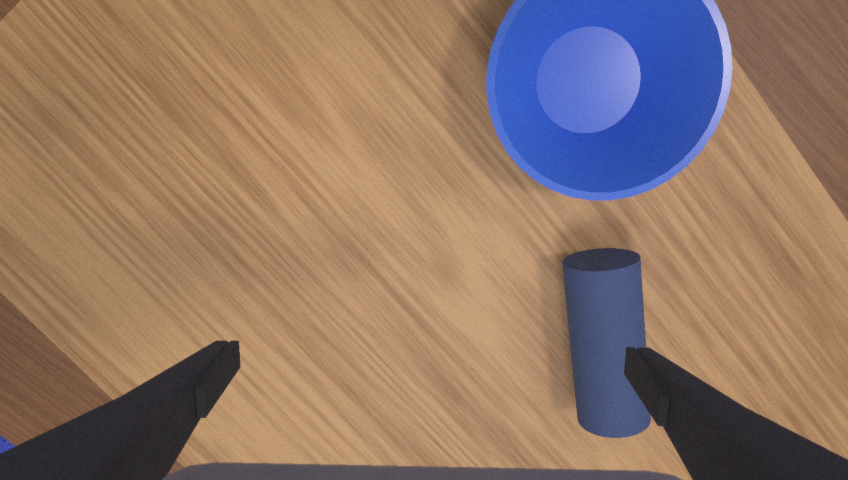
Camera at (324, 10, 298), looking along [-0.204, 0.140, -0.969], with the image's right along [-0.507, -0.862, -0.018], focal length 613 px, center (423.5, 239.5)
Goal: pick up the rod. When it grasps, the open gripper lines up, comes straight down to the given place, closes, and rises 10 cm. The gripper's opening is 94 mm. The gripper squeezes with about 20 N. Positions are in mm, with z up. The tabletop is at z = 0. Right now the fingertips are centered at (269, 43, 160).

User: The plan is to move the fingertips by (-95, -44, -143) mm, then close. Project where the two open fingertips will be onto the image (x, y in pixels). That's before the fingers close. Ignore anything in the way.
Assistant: (512, 343) and (704, 346)

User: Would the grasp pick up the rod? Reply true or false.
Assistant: true
